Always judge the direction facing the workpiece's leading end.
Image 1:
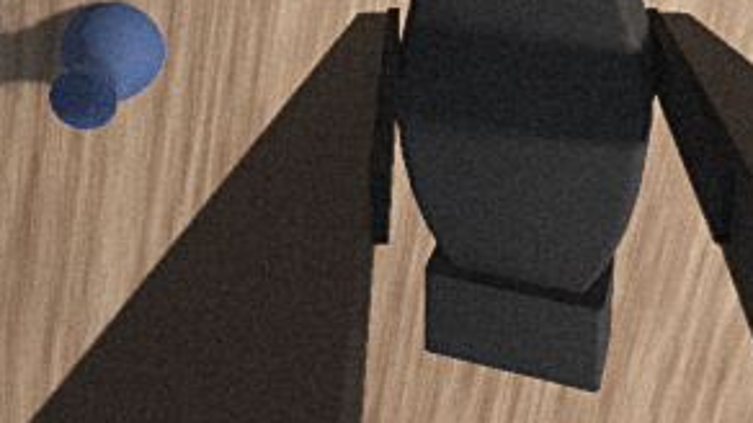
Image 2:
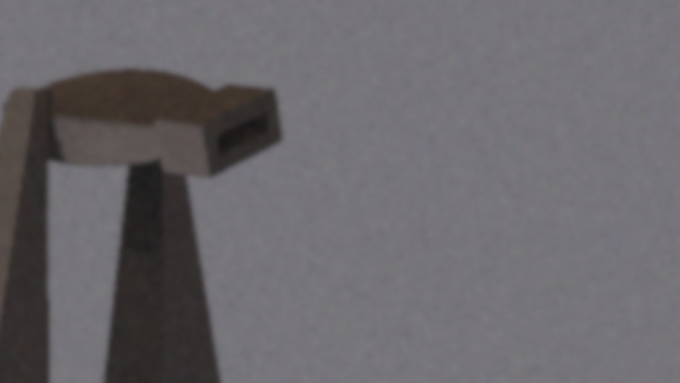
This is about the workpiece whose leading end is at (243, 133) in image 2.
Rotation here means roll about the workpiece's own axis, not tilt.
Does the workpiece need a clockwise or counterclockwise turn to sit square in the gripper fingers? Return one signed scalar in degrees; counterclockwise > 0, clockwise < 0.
-18
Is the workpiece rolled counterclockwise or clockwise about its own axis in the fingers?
counterclockwise
